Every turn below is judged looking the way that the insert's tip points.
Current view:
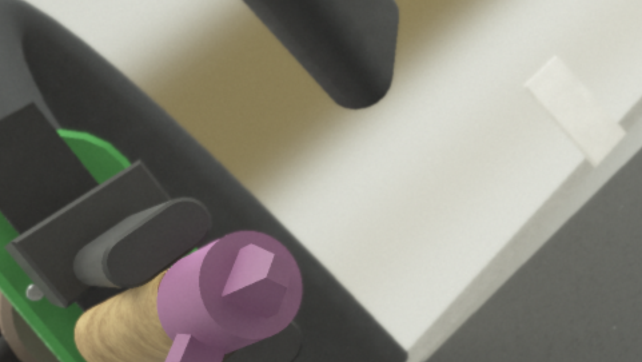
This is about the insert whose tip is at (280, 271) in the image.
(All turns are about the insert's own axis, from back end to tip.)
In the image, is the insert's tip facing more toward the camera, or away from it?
toward

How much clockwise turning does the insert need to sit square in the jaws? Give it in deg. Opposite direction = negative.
-26

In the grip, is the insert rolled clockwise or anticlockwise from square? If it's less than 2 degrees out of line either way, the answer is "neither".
clockwise
